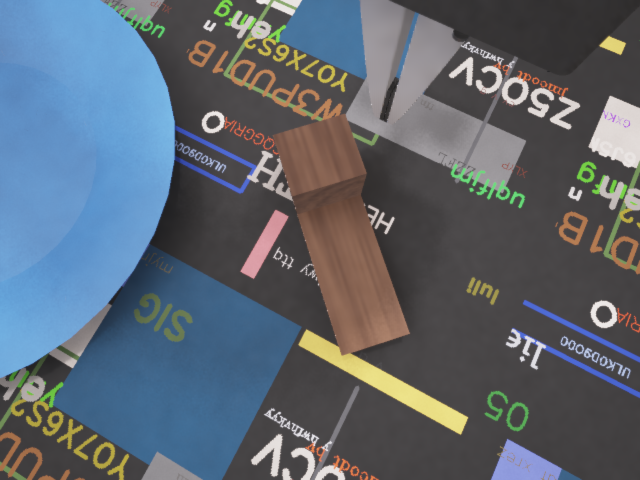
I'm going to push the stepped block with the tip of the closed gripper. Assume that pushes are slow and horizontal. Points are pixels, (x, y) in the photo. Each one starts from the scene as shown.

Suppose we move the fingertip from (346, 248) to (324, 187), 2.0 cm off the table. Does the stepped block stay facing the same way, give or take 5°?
Yes.

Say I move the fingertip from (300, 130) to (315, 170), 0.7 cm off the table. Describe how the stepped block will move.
It slides along with almost no turn.

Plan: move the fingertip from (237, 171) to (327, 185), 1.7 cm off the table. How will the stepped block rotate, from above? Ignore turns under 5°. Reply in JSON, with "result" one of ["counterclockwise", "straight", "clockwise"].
{"result": "clockwise"}
